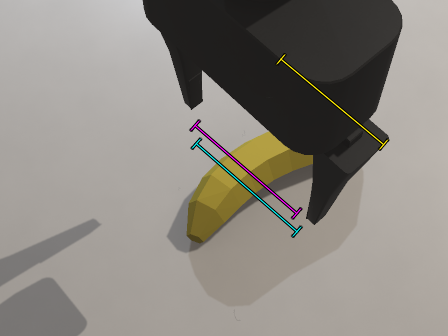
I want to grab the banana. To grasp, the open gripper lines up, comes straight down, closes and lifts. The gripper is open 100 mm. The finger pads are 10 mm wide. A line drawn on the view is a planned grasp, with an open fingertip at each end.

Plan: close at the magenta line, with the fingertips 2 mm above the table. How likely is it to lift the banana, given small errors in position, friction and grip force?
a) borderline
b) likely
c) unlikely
b
